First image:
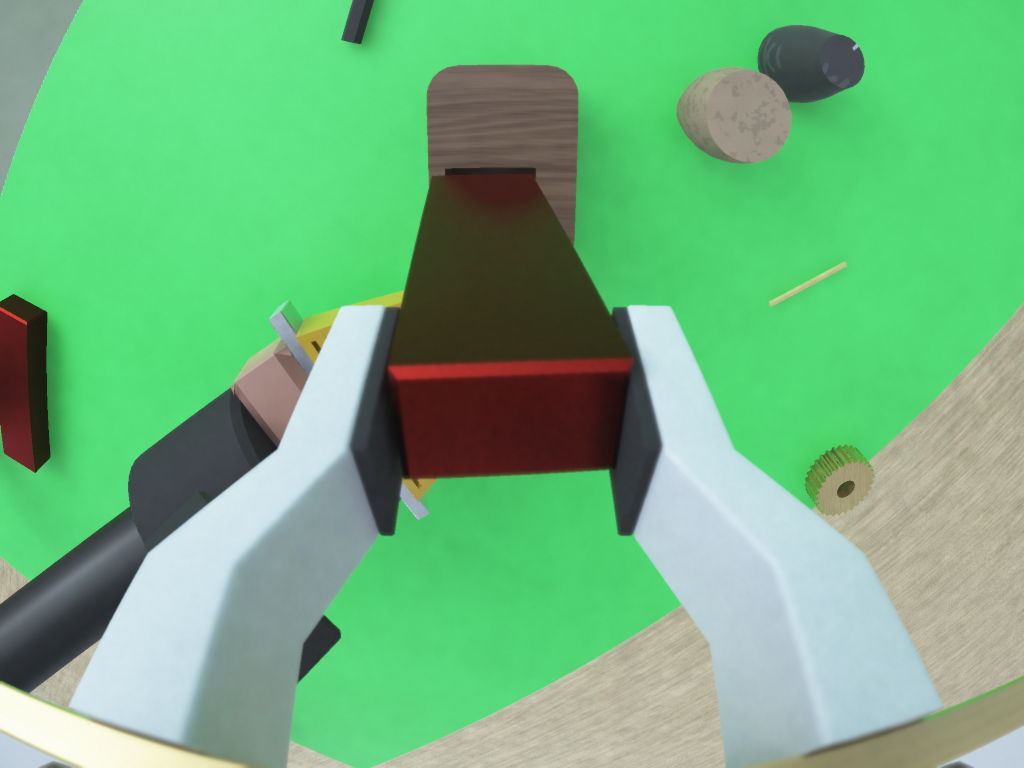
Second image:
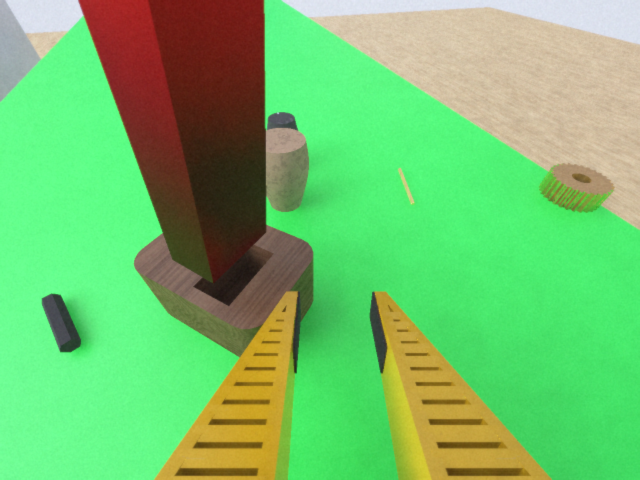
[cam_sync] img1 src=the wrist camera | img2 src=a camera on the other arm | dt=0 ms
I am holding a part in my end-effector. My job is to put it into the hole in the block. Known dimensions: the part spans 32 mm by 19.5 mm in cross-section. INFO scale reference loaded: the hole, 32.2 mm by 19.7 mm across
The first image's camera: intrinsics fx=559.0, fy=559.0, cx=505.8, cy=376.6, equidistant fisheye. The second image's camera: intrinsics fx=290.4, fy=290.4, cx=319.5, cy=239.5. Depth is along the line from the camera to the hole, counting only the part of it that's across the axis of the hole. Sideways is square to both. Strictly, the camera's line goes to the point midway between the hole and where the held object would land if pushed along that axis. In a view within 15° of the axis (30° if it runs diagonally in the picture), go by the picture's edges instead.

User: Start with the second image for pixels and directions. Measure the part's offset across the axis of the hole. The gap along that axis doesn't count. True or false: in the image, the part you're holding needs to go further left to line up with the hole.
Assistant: False
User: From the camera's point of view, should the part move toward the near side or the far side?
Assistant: Toward the far side.
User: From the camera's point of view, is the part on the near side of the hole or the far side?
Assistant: The near side.
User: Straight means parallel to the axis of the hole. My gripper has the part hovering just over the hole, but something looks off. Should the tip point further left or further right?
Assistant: Further right.
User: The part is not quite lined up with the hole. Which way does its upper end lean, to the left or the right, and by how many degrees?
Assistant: To the right, 6.3°
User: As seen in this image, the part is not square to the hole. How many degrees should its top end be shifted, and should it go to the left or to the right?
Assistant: 6.3 degrees, to the left
